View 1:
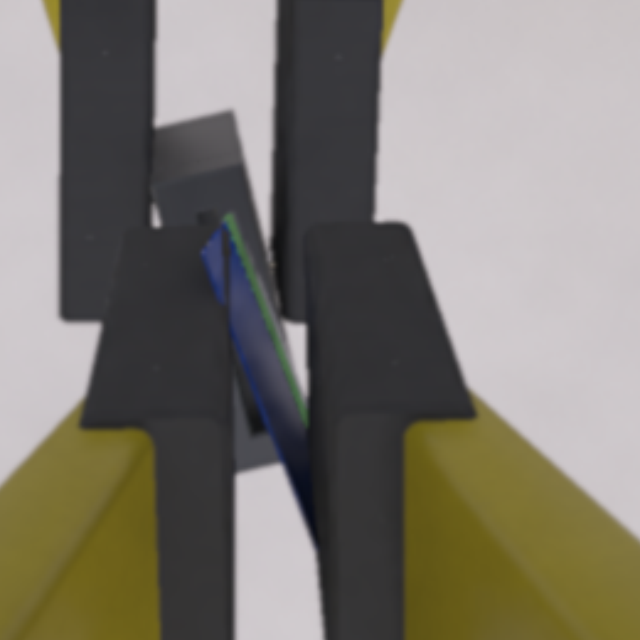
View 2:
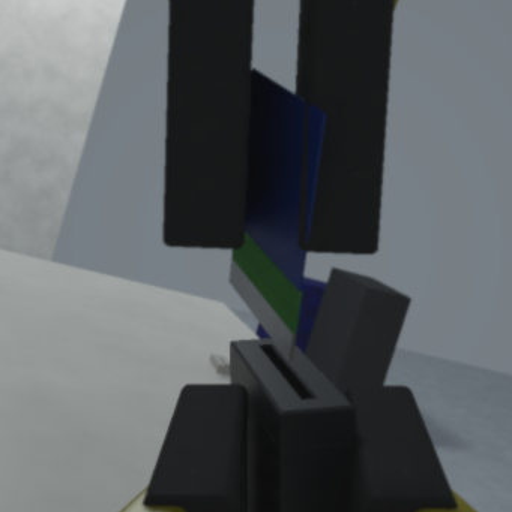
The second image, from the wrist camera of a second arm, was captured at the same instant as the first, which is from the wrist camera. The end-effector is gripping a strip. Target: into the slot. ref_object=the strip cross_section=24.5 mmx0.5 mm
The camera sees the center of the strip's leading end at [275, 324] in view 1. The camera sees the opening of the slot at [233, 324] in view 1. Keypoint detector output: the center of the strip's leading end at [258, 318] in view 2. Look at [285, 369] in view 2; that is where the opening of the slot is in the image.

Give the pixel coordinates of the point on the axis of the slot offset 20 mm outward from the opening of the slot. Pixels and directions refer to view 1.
[241, 408]
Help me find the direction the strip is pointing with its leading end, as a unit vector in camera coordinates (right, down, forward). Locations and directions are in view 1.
[0.04, 0.04, 1.00]
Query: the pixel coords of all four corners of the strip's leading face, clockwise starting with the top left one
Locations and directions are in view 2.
[230, 283], [233, 283], [290, 359], [287, 359]
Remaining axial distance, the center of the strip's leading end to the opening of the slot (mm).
9 mm
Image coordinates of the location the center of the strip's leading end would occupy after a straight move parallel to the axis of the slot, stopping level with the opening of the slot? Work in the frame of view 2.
[258, 376]
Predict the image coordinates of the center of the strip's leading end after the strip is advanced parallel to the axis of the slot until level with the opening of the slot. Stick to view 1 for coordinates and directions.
[270, 293]
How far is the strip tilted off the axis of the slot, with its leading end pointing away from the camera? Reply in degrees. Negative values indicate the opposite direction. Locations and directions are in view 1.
12.8
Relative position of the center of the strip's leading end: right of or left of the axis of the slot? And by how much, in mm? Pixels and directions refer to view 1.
4 mm right
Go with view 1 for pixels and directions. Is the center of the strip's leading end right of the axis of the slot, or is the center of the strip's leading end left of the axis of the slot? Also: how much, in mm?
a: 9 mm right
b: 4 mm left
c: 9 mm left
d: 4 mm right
d
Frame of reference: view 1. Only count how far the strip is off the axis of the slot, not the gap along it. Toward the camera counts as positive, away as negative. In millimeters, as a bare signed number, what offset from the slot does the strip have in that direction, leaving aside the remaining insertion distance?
3
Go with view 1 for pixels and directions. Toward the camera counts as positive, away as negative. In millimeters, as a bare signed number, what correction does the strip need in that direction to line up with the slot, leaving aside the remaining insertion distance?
-3
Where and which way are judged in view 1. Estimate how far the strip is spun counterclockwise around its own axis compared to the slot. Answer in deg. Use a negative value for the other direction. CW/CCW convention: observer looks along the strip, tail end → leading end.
8.3
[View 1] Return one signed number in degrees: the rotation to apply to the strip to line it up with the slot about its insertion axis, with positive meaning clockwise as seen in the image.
8.3
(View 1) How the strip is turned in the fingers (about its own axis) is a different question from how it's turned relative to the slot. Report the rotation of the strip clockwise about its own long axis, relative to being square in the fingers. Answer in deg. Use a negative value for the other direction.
-19.9
